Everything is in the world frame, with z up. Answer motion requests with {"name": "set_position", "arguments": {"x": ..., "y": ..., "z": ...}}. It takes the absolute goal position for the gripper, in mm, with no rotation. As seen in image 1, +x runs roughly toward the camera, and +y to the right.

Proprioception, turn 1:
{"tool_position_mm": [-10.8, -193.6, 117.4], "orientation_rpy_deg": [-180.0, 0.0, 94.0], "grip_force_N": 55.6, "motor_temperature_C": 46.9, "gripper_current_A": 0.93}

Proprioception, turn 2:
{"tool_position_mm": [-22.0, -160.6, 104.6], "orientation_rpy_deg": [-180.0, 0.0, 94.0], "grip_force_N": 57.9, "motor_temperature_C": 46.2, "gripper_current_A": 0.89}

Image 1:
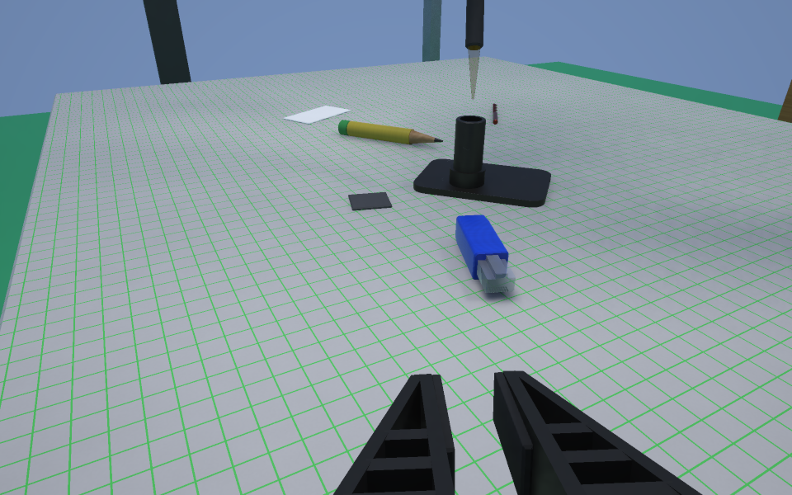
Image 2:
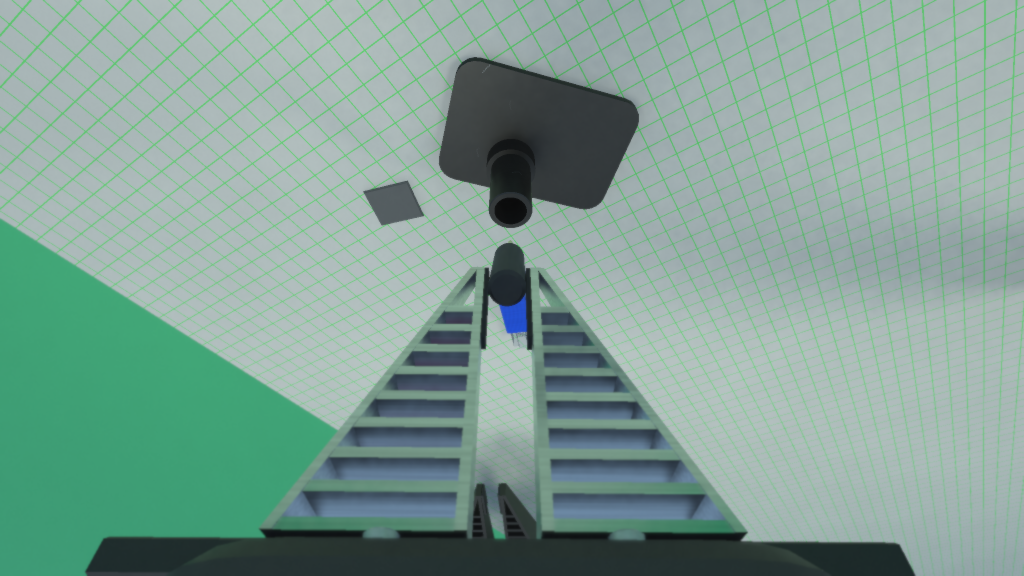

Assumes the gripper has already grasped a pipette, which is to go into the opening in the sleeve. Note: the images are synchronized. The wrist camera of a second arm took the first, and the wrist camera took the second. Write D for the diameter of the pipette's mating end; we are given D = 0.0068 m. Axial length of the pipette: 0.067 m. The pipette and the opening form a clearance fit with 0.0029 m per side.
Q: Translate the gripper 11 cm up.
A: {"name": "set_position", "arguments": {"x": -22.0, "y": -160.6, "z": 214.6}}
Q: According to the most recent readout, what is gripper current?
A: 0.89 A
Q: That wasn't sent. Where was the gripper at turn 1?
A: [-10.8, -193.6, 117.4]
